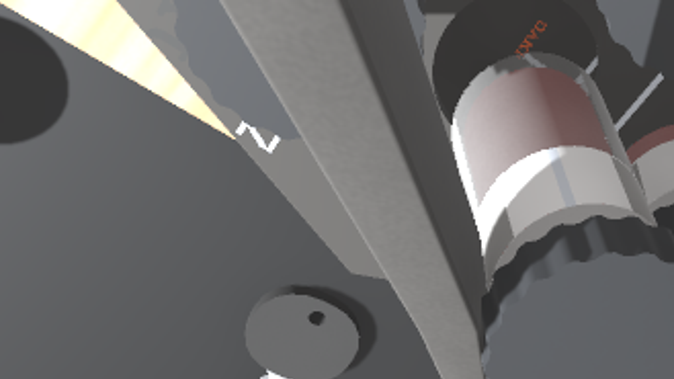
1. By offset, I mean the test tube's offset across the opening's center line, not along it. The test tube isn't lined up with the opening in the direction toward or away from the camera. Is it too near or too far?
Too far

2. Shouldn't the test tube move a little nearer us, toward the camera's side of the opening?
Yes

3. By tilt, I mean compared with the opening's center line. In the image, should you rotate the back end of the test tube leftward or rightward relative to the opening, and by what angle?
Leftward, 5°

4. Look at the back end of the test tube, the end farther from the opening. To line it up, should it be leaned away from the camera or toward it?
Toward it

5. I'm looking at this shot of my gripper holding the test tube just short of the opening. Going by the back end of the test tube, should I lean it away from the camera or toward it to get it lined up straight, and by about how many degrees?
Toward the camera, 2°
